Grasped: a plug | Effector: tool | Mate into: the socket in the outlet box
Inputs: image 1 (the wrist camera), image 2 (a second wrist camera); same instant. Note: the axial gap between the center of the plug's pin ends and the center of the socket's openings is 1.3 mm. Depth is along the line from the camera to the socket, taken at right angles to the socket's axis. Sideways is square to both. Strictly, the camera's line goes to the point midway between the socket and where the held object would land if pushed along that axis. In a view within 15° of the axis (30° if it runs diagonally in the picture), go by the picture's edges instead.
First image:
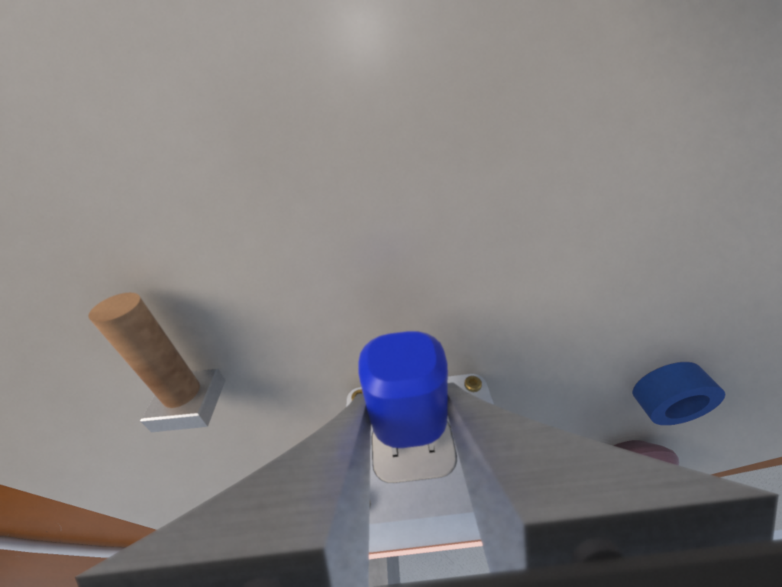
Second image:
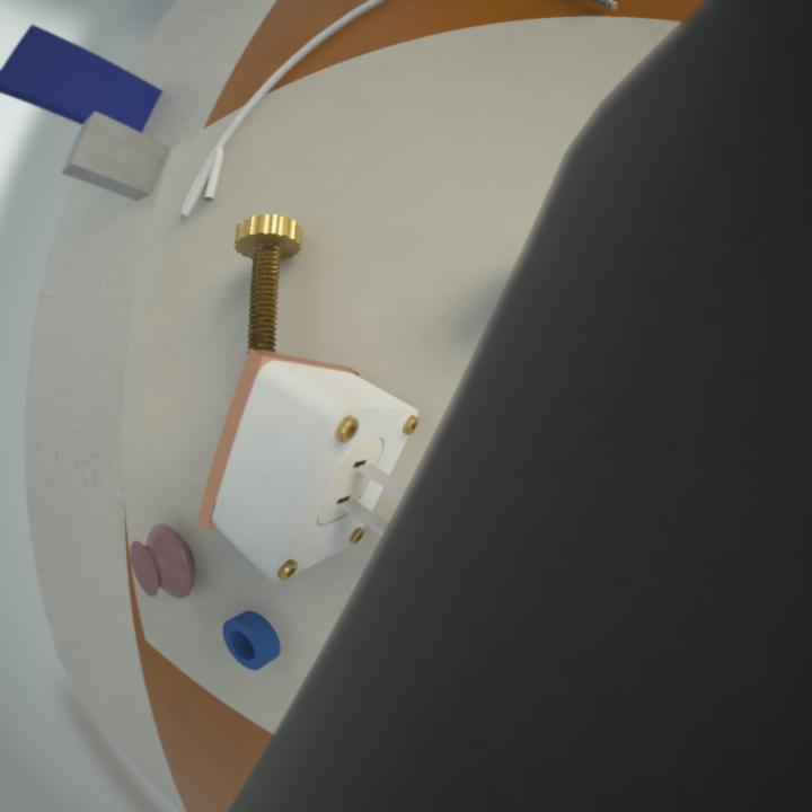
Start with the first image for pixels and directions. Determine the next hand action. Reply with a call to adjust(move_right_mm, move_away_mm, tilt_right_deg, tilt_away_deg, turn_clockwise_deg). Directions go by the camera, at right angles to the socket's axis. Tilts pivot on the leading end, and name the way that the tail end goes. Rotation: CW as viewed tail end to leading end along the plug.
adjust(0.1, 0.2, 0, 0, 0)
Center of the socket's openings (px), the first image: [412, 445]
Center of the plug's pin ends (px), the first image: [412, 443]
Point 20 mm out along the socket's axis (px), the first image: [408, 414]
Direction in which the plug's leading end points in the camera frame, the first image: [0.10, 0.77, 0.63]
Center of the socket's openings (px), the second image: [351, 482]
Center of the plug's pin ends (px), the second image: [354, 484]
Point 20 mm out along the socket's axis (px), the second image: [407, 520]
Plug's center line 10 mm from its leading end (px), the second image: [382, 503]
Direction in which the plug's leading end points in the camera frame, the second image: [-0.81, -0.45, 0.37]
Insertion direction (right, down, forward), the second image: [-0.81, -0.45, 0.37]
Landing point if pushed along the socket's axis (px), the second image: [351, 482]
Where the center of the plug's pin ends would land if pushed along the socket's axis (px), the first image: [412, 445]
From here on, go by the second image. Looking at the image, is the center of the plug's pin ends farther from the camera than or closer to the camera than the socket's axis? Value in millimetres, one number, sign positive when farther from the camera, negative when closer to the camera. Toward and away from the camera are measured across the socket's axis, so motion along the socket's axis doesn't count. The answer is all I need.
0
